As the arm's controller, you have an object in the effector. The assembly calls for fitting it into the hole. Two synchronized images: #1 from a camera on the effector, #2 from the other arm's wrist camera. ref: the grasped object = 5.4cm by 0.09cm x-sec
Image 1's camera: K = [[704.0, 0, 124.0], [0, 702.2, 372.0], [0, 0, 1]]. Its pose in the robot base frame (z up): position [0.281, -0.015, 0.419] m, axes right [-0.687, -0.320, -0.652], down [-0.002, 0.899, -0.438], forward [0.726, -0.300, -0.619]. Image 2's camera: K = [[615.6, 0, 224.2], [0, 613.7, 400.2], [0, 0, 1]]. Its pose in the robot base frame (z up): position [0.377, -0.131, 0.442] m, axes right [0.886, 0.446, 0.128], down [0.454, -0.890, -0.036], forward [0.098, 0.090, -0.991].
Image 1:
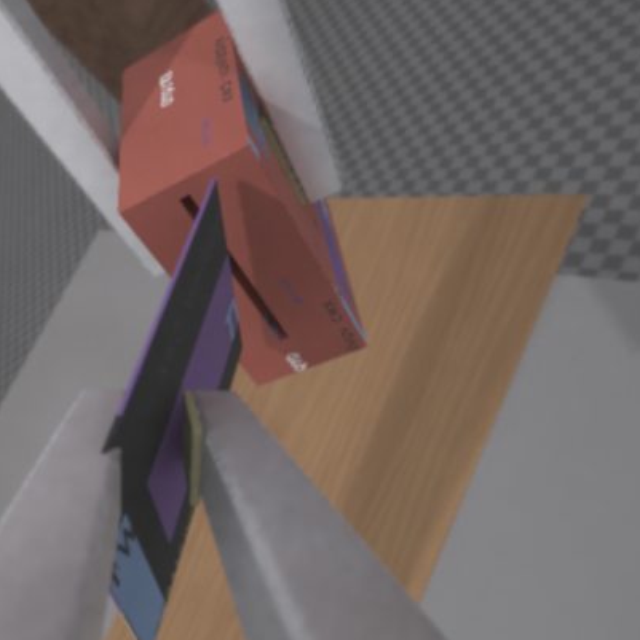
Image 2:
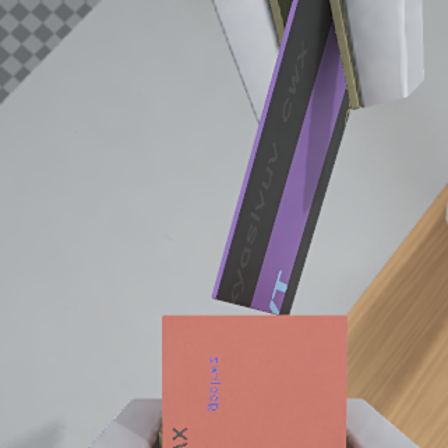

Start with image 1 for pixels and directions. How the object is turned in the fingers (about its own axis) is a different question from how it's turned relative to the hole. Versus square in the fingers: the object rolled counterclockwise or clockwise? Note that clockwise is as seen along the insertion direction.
Counterclockwise
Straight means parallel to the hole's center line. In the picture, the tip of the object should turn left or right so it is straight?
left
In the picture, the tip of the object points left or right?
right
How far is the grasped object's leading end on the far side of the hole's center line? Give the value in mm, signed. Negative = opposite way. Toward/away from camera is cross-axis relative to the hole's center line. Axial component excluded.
-5
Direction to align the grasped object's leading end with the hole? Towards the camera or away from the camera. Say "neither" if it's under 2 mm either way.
Away
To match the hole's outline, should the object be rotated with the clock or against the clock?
against
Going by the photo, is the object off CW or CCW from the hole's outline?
It's off 20° CW.
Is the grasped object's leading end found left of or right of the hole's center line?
Left
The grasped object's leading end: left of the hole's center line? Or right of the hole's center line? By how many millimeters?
2 mm left
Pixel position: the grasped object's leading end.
[229, 271]
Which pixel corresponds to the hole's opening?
[239, 275]
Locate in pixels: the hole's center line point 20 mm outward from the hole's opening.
[246, 332]
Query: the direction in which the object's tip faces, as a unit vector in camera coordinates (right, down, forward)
[0.31, -0.75, 0.58]
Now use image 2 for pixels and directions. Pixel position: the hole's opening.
[254, 328]
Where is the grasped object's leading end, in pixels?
[256, 309]
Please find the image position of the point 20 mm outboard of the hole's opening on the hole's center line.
[254, 242]
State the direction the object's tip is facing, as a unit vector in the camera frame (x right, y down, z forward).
[-0.27, 0.95, 0.16]
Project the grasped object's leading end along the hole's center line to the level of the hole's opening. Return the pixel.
[256, 326]
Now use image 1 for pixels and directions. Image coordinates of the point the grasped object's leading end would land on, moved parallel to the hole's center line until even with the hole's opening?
[228, 261]
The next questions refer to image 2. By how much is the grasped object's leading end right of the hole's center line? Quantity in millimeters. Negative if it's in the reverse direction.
1
